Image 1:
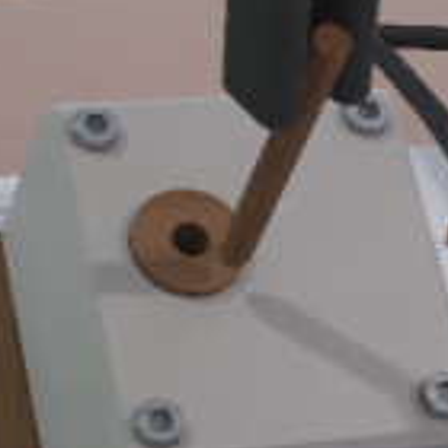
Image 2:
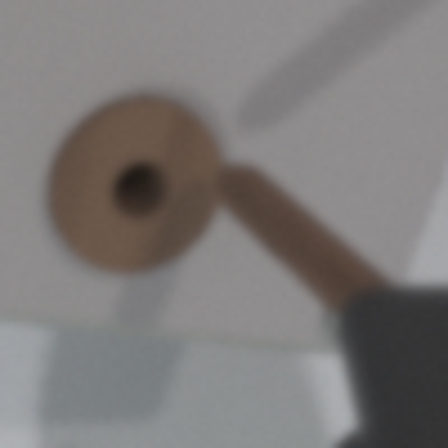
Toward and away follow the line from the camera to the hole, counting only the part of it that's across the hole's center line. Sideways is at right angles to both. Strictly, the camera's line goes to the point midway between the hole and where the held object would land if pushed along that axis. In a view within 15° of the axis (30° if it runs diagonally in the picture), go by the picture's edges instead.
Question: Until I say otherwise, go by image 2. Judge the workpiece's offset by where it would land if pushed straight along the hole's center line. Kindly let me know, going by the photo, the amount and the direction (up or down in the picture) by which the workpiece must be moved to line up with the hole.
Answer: Down, 5.7 mm
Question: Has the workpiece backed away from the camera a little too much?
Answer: Yes
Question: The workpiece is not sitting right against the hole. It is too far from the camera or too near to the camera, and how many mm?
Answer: Too far from the camera, by 2.9 mm.
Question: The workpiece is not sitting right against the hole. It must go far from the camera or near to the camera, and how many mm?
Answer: Near to the camera, by 2.9 mm.
